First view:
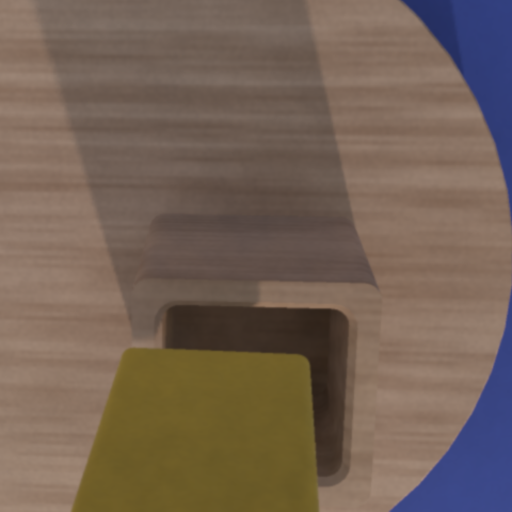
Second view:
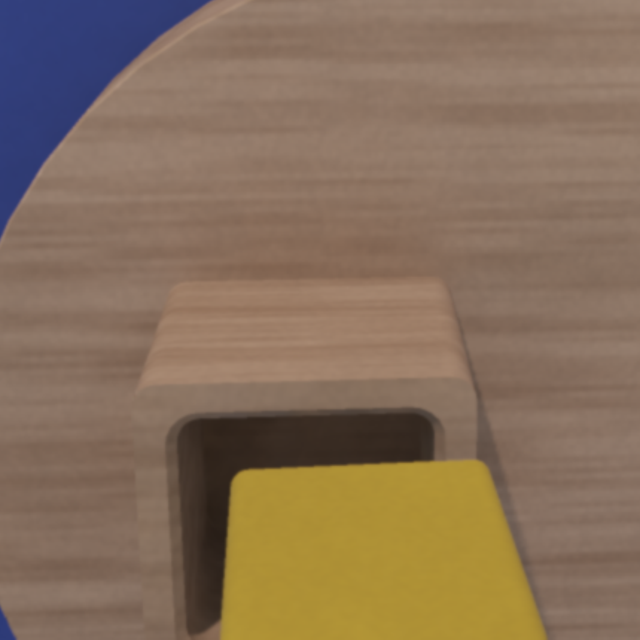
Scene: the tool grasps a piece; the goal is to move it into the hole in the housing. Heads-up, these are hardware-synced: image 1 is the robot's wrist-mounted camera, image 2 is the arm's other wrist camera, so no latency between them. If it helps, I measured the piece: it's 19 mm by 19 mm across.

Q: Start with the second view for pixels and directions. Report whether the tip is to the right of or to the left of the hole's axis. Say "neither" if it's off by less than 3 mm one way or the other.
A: Right
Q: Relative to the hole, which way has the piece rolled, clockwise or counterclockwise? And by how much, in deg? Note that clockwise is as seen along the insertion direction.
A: 0°
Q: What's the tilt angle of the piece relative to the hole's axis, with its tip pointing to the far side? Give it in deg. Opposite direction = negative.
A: 2
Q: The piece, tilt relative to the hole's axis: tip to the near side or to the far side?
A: Far side
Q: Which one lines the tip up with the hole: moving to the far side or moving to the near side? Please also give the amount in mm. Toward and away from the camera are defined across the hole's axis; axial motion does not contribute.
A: Far side, 0.5 mm
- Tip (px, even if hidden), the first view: (214, 430)
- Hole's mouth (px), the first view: (253, 395)
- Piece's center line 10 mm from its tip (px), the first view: (208, 483)
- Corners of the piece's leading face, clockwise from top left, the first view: (130, 351), (301, 358), (295, 507), (132, 498)
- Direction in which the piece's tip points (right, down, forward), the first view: [0.10, -0.30, 0.95]
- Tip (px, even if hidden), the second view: (362, 577)
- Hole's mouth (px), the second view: (308, 537)
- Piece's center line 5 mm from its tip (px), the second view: (366, 611)
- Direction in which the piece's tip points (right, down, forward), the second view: [-0.10, -0.23, 0.97]
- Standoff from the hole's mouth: 7.5 mm
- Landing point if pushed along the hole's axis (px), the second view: (360, 530)
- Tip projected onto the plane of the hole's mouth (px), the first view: (215, 398)
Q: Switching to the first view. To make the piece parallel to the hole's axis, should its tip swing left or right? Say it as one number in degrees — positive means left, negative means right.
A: 2
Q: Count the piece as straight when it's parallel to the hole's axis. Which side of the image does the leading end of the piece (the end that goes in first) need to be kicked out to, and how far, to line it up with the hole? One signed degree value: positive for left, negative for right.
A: 2°
